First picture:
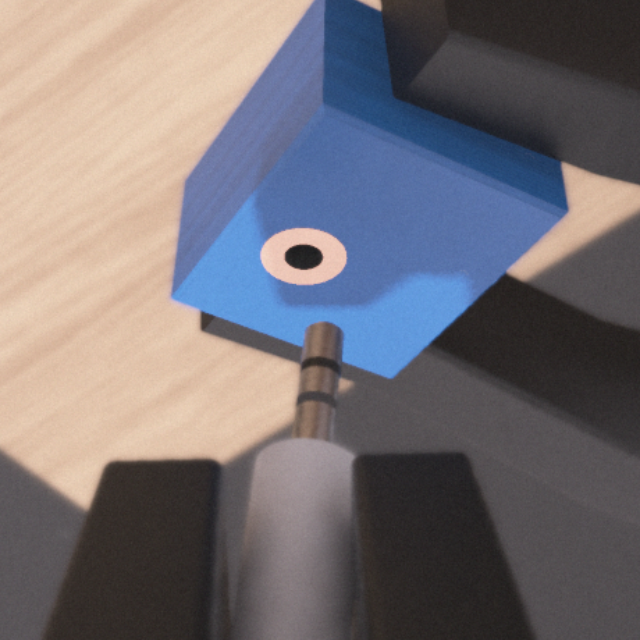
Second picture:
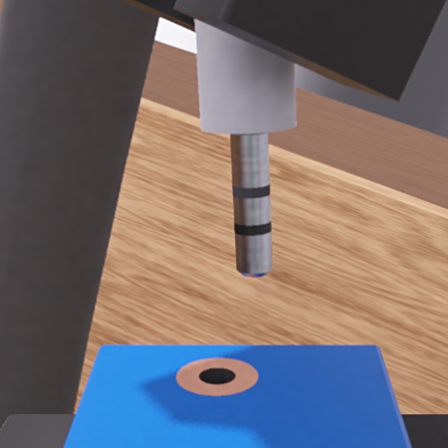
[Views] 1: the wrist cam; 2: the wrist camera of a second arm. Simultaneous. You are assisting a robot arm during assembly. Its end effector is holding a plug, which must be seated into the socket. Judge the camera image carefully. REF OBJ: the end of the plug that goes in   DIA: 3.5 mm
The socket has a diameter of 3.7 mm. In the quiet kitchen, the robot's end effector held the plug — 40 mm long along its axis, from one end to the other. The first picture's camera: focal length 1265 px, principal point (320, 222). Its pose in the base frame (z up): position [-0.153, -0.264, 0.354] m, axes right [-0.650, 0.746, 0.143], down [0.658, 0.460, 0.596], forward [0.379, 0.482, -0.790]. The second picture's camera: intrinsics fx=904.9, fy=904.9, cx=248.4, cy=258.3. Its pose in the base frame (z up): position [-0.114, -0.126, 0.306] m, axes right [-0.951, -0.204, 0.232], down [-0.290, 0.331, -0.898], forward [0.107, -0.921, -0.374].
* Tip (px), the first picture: (324, 329)
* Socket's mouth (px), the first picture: (303, 256)
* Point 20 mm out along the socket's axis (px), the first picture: (298, 435)
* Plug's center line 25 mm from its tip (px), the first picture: (294, 597)
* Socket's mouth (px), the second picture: (217, 376)
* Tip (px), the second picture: (254, 273)
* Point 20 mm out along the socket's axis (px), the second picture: (214, 182)
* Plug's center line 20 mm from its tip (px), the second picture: (245, 59)
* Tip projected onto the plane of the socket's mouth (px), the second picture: (254, 378)
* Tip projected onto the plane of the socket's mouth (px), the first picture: (326, 235)
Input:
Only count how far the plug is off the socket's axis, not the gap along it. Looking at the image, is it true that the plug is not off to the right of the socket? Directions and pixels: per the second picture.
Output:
No
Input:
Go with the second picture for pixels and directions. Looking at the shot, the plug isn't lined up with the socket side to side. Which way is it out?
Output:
Right
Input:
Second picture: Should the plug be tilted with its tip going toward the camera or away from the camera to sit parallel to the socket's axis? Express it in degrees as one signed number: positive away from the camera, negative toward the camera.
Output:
+4
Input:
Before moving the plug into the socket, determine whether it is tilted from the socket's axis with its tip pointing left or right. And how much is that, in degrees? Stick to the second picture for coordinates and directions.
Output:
Right, 2°
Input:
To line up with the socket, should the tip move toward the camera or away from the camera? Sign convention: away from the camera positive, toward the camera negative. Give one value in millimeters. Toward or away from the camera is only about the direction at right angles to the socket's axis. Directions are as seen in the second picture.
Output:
+0.4
